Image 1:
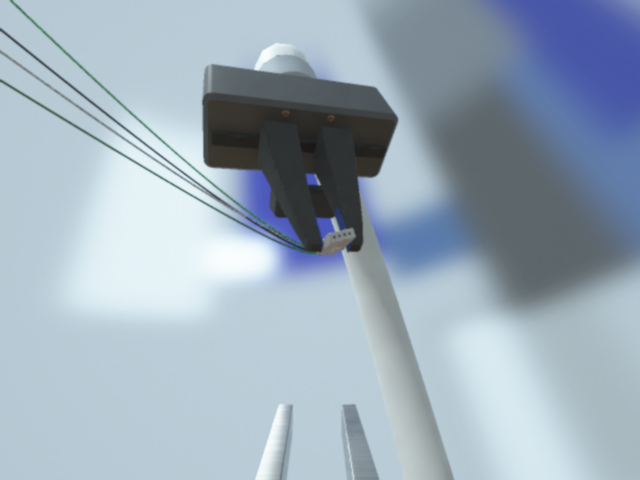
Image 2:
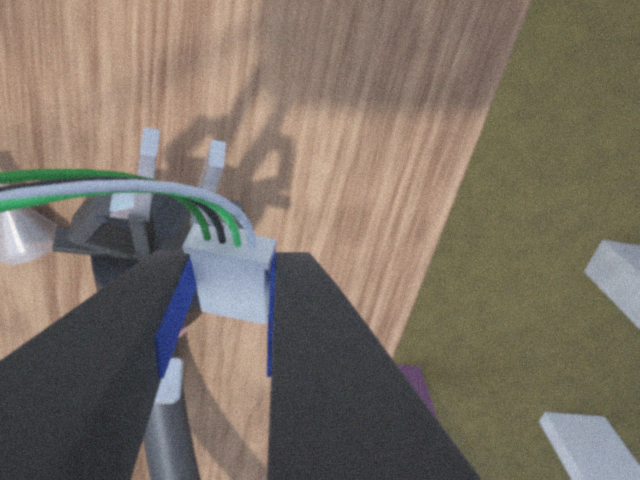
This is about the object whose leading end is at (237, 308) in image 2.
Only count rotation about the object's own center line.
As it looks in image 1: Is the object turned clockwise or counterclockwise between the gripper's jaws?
counterclockwise
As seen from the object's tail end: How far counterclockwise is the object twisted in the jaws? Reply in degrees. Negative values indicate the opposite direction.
-13
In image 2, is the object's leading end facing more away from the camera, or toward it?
away
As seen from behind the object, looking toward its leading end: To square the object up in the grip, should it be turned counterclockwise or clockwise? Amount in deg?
counterclockwise, 13°
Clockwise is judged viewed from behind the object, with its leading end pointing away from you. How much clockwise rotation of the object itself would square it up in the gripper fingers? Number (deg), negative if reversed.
-13
